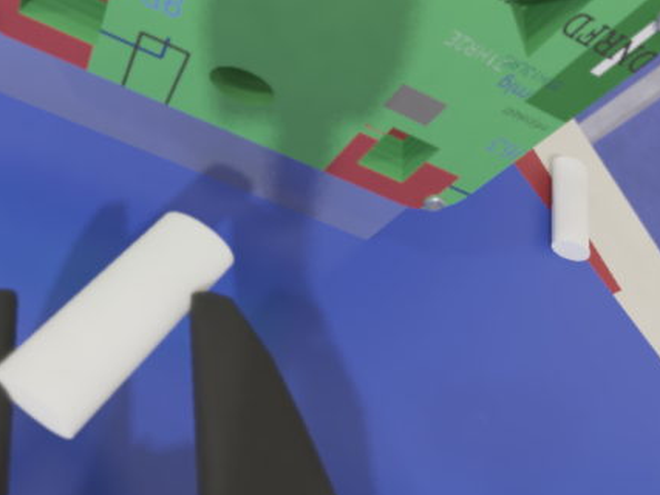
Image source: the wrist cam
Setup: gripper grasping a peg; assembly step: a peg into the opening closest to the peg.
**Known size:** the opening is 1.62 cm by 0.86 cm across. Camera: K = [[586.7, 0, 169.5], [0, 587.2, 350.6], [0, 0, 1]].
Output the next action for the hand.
Tilt the peg's rear end 26° to the right and 10° away from the viewer, pivoting on its tip. Roll it 13° clockwise, as seen from its rear end. Shift the peg 3 mm to the right and 4 mm away from the viewer. Then guide it straight in.
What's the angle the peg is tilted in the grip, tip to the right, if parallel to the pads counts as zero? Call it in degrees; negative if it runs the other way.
39
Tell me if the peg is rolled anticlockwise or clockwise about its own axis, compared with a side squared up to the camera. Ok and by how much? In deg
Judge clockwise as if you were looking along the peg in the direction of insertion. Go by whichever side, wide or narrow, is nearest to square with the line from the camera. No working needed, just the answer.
19° anticlockwise
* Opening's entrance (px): [242, 86]
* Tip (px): [198, 239]
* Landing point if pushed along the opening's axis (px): [232, 68]
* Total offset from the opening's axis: 5 mm
